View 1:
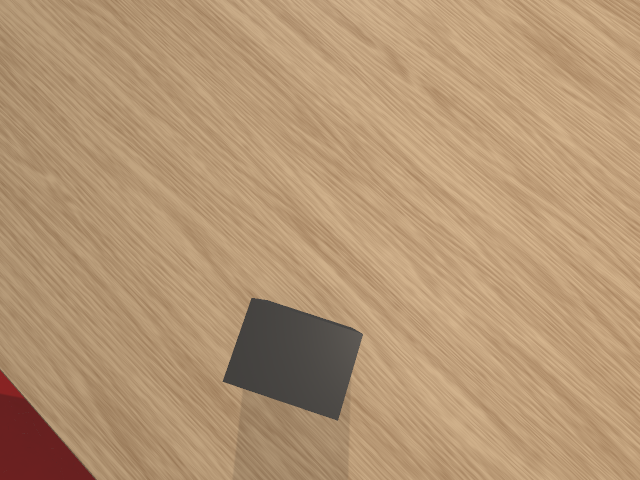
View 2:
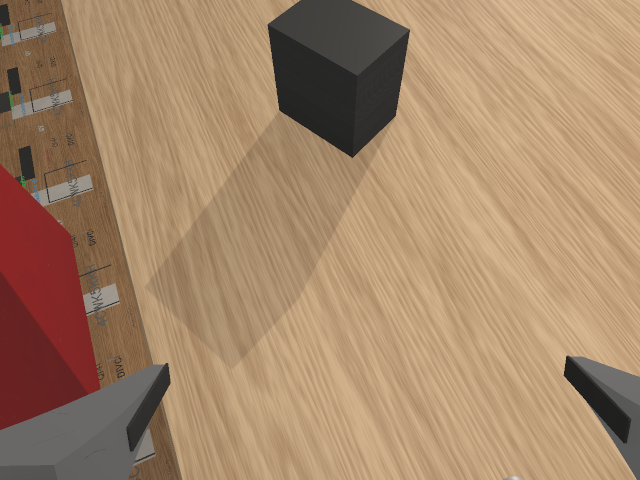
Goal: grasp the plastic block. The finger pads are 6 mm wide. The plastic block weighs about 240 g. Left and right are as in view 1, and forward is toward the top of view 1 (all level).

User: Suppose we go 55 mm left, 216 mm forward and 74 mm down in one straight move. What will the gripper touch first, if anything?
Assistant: The plastic block
